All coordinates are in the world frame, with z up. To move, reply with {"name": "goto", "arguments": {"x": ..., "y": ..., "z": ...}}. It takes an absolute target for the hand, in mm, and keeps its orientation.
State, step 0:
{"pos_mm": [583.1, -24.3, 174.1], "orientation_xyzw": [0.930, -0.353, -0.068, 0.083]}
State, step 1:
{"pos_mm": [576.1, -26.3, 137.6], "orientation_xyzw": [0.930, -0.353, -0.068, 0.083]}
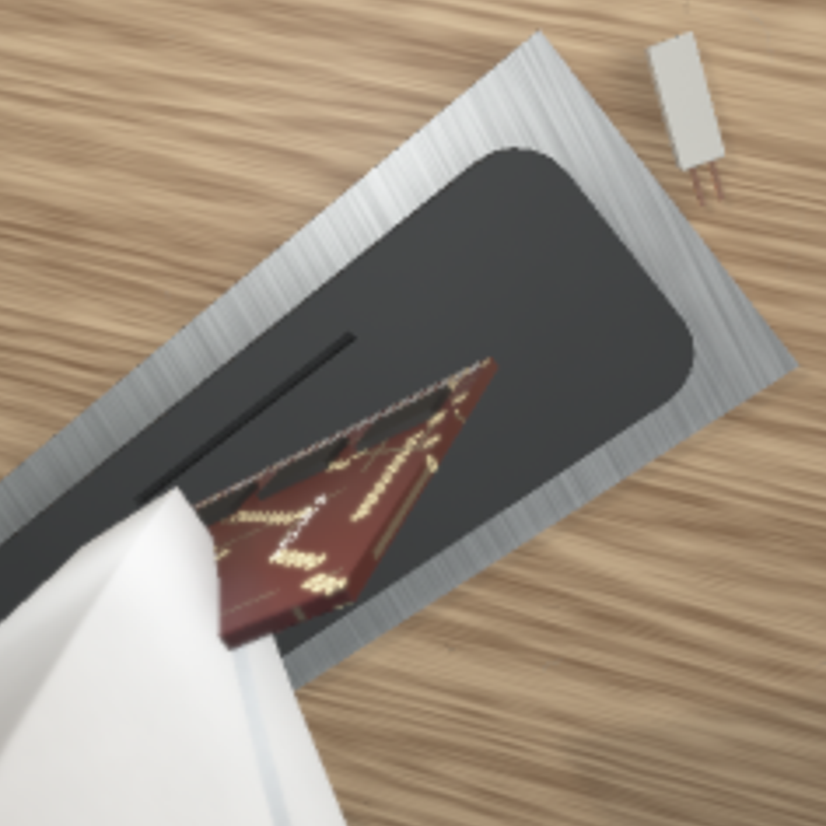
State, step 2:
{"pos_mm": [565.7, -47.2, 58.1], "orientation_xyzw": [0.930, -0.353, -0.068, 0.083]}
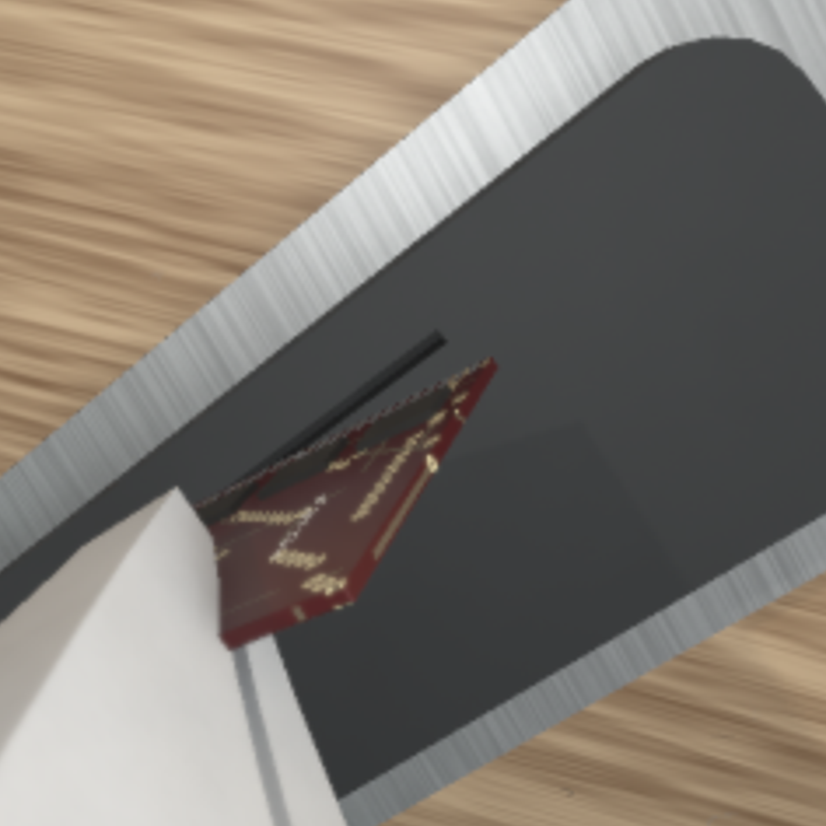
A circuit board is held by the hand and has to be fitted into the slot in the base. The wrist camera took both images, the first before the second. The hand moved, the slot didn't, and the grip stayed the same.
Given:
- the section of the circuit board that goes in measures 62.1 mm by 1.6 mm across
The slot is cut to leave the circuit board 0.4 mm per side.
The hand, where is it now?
[565.7, -47.2, 58.1]
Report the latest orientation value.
[0.930, -0.353, -0.068, 0.083]
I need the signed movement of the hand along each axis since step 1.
[-10.4, -20.9, -79.5]
